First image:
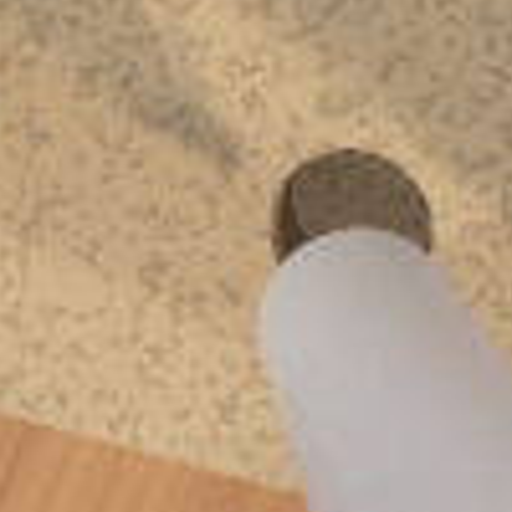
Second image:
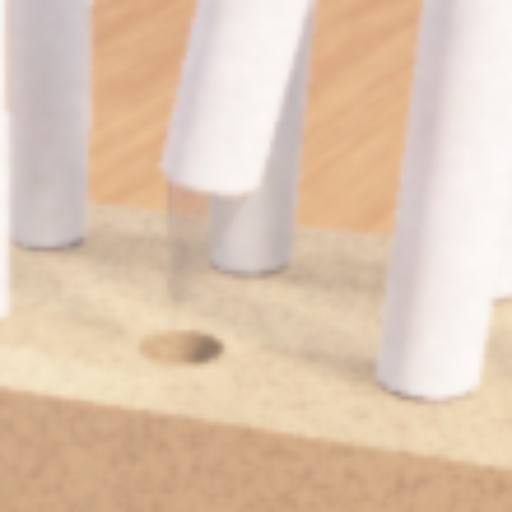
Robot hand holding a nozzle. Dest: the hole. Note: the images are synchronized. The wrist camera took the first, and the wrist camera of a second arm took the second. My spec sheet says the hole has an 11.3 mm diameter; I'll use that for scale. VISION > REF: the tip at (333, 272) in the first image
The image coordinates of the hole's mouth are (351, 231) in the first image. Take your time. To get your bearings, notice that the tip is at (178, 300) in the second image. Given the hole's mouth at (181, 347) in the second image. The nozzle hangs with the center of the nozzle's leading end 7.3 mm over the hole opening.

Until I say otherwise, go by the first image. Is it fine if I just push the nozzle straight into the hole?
No. Swing the nozzle's back end 10.1° to the left, pivoting on its tip. Shift the nozzle 1 mm to the right and 1 mm toward the top of the picture. Then slide it straight in.
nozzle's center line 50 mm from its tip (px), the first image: (428, 471)
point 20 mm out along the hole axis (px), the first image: (326, 287)
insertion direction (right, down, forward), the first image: [-0.05, -0.24, 0.97]
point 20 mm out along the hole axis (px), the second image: (189, 201)
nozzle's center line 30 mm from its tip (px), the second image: (236, 68)
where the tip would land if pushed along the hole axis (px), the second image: (176, 352)
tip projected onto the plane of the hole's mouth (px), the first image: (342, 252)
